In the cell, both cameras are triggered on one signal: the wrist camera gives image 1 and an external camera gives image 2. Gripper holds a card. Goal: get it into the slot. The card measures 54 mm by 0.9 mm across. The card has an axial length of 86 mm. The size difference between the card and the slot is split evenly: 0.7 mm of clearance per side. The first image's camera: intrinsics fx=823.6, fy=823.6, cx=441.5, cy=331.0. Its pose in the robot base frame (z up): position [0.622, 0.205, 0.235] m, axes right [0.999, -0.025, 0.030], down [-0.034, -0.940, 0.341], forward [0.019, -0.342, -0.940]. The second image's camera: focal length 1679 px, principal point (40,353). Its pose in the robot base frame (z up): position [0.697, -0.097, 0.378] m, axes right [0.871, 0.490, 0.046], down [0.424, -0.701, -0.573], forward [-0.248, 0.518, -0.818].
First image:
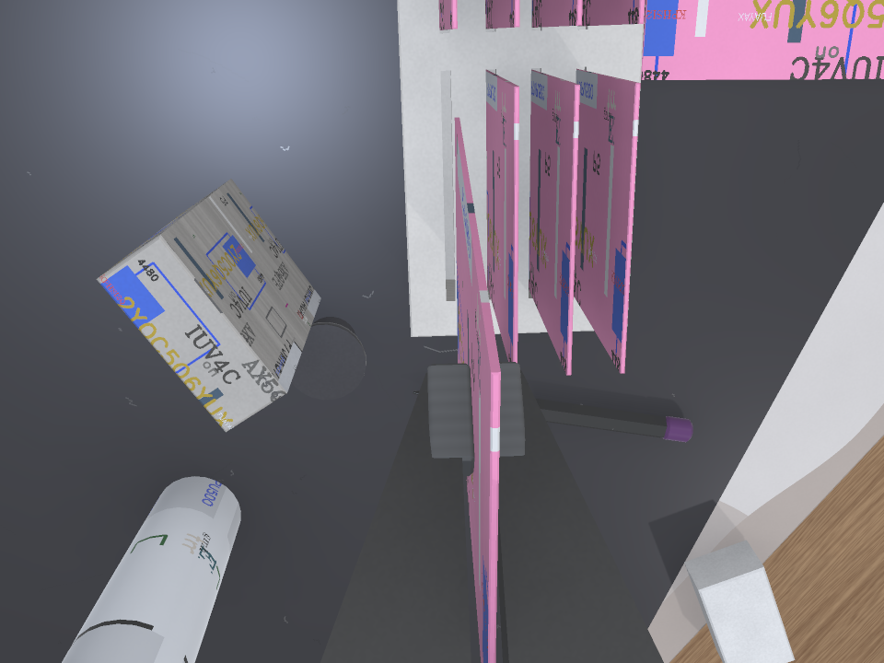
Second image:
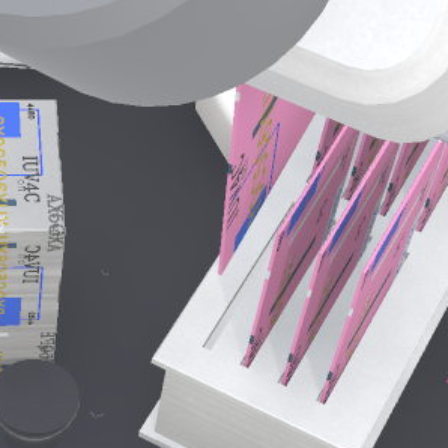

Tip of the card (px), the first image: (458,253)
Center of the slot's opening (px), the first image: (448,191)
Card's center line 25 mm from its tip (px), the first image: (464,313)
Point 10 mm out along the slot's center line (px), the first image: (450,199)
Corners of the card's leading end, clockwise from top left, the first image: (454,124), (459,124), (461,362), (457,363)
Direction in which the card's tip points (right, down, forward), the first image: [-0.03, -0.50, 0.87]
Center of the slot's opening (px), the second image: (253,273)
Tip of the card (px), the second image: (270,187)
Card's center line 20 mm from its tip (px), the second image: (277,140)
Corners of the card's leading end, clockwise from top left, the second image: (315,107), (318,108), (224,271), (220,269)
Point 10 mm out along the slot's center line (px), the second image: (259,249)
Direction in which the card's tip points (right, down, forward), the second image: [0.05, 0.45, 0.89]
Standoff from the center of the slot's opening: 39.5 mm
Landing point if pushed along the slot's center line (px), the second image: (246,287)
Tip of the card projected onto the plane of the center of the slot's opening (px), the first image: (450,212)

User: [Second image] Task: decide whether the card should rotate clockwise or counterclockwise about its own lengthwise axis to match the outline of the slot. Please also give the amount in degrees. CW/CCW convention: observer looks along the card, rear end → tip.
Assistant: 0.0°

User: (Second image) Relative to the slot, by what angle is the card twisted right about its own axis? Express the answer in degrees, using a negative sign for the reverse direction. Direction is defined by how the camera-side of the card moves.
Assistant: 0.0

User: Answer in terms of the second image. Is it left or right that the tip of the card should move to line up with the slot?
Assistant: Right

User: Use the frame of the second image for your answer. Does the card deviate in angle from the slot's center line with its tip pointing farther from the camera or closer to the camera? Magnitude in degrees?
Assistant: 9.4° farther

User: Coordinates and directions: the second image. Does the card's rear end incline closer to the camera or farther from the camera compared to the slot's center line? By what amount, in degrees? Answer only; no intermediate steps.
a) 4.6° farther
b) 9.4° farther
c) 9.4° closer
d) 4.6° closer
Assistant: c

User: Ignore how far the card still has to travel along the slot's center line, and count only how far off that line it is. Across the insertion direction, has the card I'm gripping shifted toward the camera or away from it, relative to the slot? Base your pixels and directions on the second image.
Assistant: It has shifted toward the camera.

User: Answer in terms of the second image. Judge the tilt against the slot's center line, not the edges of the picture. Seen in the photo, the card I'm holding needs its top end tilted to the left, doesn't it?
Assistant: No

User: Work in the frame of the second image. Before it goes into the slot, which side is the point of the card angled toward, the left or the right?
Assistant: It's angled toward the right.

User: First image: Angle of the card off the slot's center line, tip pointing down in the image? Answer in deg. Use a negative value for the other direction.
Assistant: -9.9

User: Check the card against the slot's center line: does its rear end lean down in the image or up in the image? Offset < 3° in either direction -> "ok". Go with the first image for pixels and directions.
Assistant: Down
